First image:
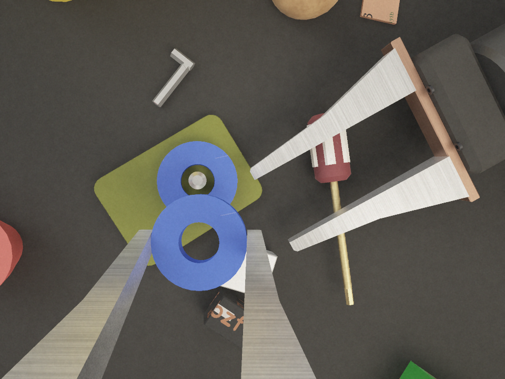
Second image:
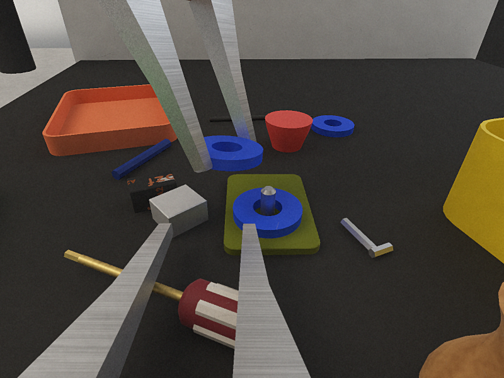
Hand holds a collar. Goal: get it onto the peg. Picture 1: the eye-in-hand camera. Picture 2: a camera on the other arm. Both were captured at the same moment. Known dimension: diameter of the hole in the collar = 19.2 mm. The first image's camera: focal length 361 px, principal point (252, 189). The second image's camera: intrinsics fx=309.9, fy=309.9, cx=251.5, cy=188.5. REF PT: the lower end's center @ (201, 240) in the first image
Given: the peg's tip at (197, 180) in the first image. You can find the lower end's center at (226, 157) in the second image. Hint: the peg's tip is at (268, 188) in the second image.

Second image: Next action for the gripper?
Swing the collar's rear end 3.9 degrees left and 7.5 degrees towards the camera, pivoting on its lower end. Move the collar 26.5 mm right and 13.4 mm towards the camera. Then guide it straight on.
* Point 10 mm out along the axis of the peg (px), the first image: (197, 179)
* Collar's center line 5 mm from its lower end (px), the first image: (199, 242)
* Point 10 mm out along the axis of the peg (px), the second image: (269, 174)
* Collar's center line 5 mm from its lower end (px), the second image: (226, 149)
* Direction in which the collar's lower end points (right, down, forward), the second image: [-0.08, 0.89, 0.45]
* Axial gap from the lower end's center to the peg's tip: 14.6 mm
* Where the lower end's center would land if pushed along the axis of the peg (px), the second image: (227, 176)
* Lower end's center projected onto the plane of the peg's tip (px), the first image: (201, 236)

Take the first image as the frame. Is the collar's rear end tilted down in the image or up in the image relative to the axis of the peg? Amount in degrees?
Down, 0.4 degrees
